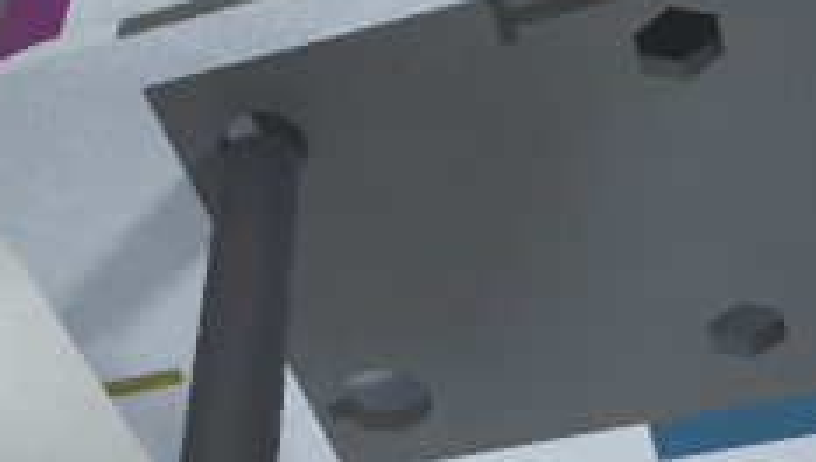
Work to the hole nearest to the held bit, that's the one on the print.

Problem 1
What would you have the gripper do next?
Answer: It's lined up and straight, so guide it straight in.

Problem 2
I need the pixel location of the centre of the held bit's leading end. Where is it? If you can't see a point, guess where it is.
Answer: [262, 159]

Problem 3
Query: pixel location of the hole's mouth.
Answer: [263, 148]

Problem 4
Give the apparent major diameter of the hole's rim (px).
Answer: 83

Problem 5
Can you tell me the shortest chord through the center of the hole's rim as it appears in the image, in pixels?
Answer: 64

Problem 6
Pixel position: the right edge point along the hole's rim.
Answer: [305, 153]

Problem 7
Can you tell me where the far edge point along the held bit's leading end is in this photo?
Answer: [259, 183]

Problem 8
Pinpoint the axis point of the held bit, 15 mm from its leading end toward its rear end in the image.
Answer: [245, 311]

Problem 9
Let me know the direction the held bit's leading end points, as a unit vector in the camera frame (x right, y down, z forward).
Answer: [0.06, -0.68, 0.73]

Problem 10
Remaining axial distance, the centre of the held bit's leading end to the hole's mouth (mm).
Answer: 1.1 mm

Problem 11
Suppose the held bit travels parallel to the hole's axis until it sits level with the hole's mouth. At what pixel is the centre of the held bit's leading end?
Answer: [263, 149]
